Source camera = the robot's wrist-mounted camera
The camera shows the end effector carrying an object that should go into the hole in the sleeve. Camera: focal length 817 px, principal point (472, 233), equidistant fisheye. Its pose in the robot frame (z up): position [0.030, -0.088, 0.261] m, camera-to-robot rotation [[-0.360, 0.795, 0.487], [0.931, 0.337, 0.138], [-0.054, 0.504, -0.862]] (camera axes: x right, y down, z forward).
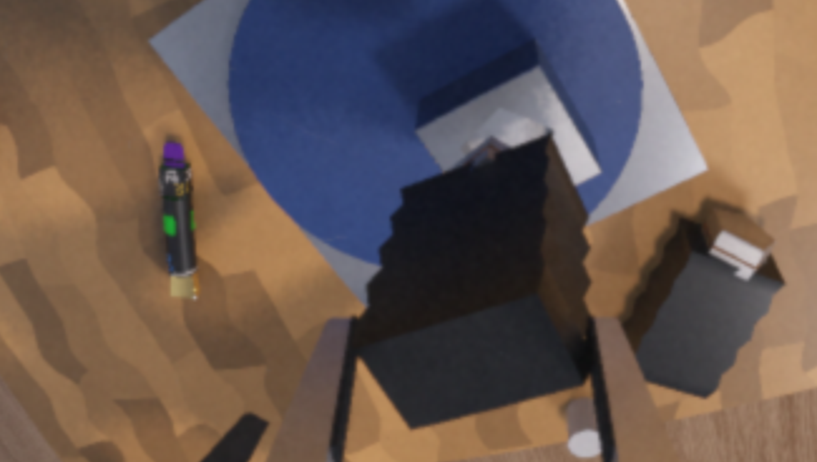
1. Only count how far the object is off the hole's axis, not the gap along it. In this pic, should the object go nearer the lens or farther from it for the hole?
Farther
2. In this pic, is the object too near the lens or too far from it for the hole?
Too near
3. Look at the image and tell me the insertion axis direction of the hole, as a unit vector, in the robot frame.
[-0.05, -0.06, -1.00]
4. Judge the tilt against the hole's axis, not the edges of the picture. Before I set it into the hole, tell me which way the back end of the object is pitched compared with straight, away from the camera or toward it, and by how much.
Toward the camera by 2°
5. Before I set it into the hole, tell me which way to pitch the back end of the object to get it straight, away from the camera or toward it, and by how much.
Away from the camera by 2°
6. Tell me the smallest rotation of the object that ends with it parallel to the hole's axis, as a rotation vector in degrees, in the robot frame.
[-5, 0, 0]
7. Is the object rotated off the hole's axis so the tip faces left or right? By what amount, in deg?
Right, 5°
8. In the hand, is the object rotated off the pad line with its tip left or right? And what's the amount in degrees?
Right, 6°
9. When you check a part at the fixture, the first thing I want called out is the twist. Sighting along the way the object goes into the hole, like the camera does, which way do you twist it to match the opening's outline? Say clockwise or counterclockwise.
counterclockwise
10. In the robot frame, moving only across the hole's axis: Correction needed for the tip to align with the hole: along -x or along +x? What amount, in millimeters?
+x, 4 mm
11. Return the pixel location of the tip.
(497, 183)
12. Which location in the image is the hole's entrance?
(510, 152)
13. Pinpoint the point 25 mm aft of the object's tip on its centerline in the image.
(489, 238)
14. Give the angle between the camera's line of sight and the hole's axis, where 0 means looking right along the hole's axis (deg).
29°
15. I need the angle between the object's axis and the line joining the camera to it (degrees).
30°
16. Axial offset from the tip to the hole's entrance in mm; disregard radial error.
27 mm
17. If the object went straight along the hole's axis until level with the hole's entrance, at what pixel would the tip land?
(496, 133)
